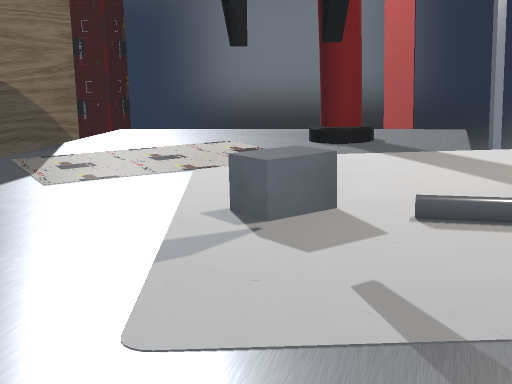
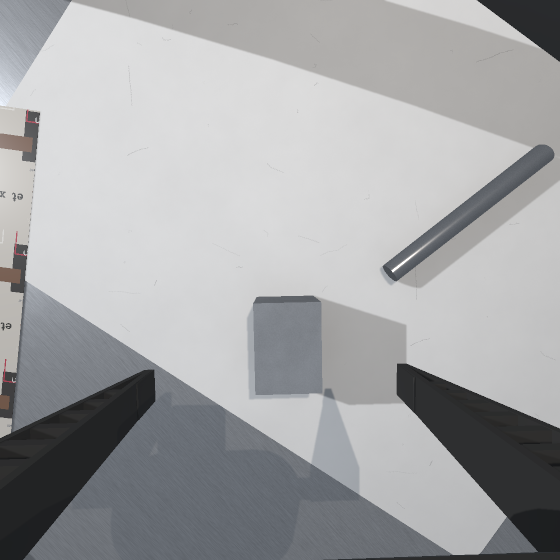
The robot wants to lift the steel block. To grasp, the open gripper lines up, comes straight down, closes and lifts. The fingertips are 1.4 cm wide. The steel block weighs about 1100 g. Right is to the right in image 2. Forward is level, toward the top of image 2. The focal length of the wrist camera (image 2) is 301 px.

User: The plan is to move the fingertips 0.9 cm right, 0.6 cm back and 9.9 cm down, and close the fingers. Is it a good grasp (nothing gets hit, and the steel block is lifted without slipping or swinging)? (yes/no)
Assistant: yes

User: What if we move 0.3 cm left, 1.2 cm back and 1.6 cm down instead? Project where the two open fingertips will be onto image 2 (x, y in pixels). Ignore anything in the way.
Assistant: [161, 396] and [377, 391]

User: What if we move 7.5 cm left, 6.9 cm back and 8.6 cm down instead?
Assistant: [101, 430] and [248, 426]
